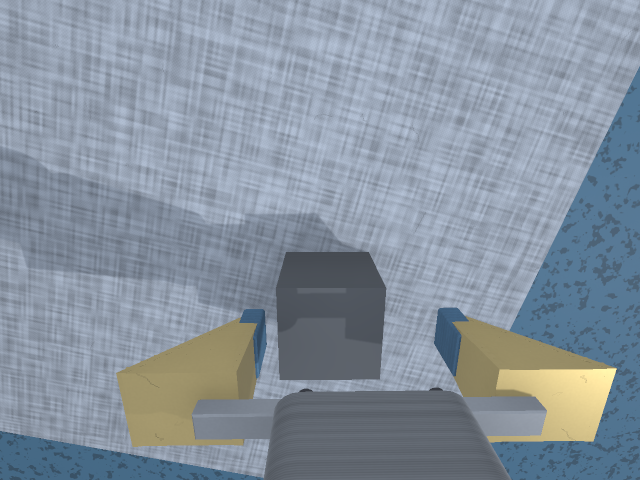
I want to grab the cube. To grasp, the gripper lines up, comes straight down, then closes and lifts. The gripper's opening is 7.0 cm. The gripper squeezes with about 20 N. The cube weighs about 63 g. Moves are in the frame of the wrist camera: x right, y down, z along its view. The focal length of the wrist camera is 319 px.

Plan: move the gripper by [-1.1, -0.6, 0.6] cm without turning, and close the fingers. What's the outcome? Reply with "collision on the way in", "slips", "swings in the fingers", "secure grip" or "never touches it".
secure grip

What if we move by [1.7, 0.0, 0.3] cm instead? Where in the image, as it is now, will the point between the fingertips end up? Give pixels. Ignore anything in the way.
[389, 324]

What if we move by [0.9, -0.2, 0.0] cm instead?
[372, 323]

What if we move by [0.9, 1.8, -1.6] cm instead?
[380, 387]

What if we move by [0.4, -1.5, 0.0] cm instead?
[360, 291]

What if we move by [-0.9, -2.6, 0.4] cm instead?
[329, 263]
